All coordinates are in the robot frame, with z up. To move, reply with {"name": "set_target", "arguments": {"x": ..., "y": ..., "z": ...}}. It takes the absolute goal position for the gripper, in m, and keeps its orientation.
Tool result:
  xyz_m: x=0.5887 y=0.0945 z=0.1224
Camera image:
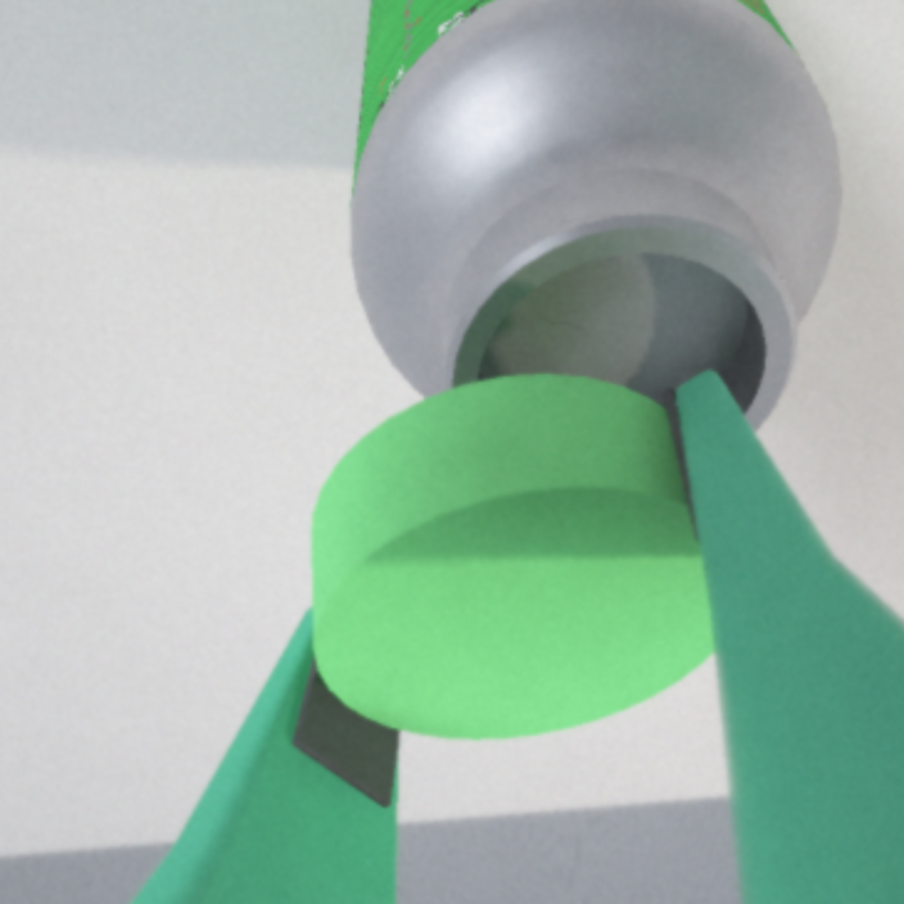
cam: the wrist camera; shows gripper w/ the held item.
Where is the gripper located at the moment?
x=0.5887 y=0.0945 z=0.1224

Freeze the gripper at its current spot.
{"name": "set_target", "arguments": {"x": 0.5887, "y": 0.0945, "z": 0.1224}}

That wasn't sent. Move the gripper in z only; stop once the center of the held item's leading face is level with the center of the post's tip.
{"name": "set_target", "arguments": {"x": 0.5887, "y": 0.0945, "z": 0.1117}}
